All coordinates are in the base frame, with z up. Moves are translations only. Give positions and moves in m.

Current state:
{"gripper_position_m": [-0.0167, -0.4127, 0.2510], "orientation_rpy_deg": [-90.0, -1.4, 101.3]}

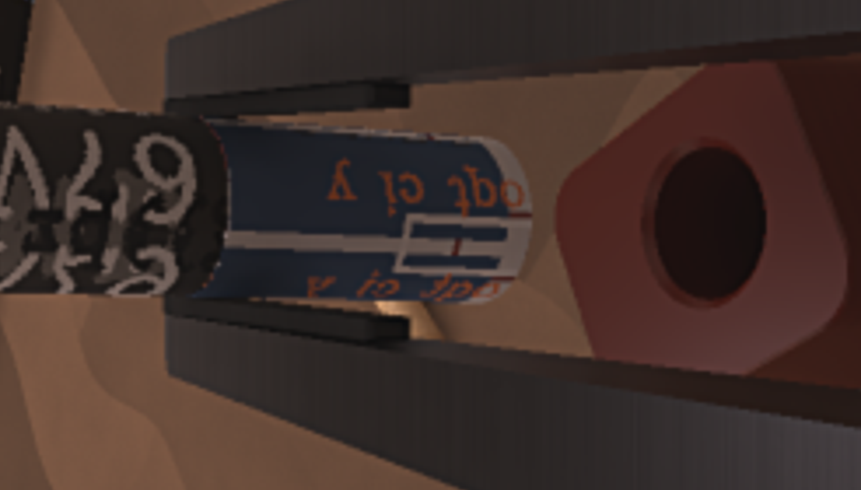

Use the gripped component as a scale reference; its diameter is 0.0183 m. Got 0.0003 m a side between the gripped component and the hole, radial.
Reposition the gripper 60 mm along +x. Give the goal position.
[0.0433, -0.4127, 0.2510]
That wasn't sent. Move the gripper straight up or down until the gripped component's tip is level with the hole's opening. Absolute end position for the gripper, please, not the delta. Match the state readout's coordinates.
[-0.0167, -0.4127, 0.2148]
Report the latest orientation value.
[-90.0, -1.4, 101.3]
